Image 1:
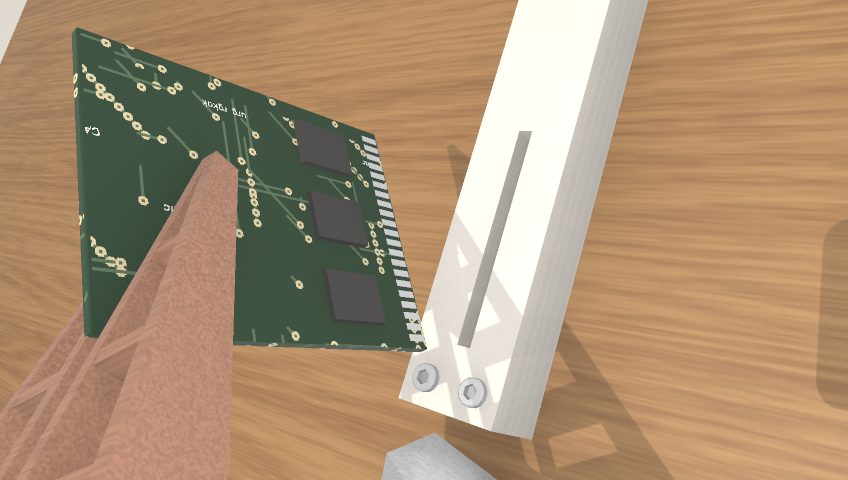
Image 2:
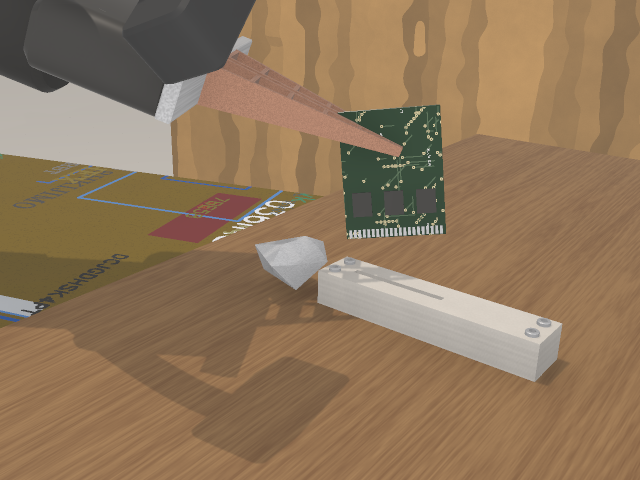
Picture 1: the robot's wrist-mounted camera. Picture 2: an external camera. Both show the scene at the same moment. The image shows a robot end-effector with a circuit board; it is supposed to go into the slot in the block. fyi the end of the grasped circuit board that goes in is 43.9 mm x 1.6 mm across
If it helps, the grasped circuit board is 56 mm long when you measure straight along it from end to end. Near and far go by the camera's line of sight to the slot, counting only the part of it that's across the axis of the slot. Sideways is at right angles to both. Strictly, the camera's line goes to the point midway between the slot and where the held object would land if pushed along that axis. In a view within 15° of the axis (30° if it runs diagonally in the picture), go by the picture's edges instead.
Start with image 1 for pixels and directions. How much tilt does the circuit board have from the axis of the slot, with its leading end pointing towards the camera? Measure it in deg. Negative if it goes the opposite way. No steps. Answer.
0.7
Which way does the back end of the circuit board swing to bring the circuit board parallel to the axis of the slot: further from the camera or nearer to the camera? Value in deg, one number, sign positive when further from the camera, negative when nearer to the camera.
-0.7
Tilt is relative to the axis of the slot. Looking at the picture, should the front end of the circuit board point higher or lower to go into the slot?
lower
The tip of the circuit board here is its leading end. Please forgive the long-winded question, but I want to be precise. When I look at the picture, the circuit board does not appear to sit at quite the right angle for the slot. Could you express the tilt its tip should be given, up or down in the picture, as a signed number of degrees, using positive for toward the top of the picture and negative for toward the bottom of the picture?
-11.1°
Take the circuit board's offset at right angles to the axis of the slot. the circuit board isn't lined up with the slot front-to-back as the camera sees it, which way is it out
back, away from the camera
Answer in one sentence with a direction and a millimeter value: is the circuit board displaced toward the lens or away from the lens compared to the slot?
It is displaced 6.0 mm away from the lens.
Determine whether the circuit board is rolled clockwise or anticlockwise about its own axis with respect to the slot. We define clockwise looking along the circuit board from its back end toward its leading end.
anticlockwise
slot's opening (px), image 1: [495, 235]
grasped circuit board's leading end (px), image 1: [396, 236]
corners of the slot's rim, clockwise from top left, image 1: [519, 130], [532, 131], [469, 348], [457, 344]
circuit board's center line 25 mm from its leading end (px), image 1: [286, 212]
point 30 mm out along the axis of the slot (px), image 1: [406, 177]
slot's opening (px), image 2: [397, 284]
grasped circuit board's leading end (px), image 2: [396, 236]
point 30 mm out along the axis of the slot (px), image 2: [401, 220]
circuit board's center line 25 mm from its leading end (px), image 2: [392, 180]
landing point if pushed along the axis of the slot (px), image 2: [393, 274]
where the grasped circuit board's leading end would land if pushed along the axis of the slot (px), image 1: [450, 264]
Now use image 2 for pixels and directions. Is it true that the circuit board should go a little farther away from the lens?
No
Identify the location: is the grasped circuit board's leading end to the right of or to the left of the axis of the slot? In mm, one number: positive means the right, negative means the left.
-1.9
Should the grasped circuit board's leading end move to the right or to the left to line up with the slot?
right
